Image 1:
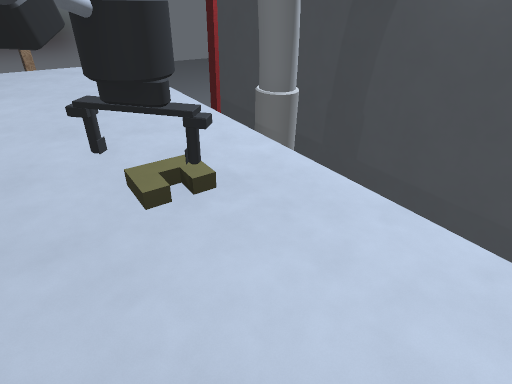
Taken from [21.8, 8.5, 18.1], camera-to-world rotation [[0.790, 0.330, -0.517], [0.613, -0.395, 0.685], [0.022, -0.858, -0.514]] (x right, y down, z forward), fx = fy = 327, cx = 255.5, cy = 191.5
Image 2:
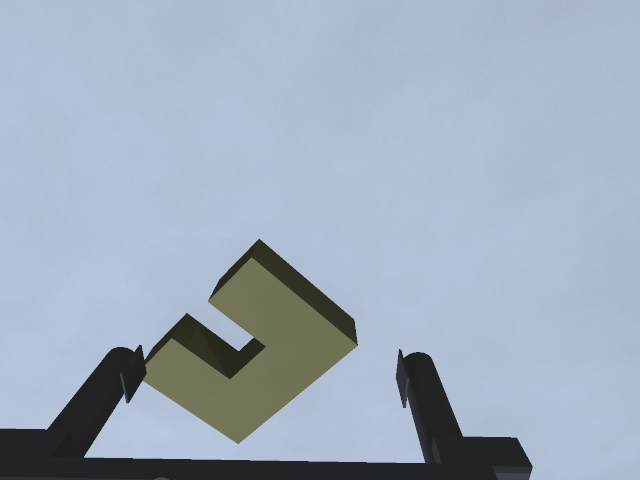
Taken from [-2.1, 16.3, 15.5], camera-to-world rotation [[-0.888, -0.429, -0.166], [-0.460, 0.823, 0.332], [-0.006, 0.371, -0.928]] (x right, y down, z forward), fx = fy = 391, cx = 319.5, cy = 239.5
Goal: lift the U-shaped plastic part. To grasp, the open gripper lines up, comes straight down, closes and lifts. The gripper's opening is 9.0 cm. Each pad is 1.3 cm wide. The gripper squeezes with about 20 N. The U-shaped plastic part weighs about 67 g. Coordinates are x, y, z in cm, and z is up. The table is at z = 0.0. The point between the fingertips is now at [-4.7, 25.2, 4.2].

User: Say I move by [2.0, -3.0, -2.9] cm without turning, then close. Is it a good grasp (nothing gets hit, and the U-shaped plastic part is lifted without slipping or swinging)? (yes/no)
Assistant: no

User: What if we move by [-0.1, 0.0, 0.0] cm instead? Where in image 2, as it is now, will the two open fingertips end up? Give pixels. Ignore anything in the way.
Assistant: [146, 360] and [399, 364]

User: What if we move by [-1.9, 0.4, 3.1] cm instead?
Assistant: [159, 460] and [465, 465]

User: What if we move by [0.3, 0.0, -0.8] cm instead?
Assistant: [146, 342] and [387, 346]
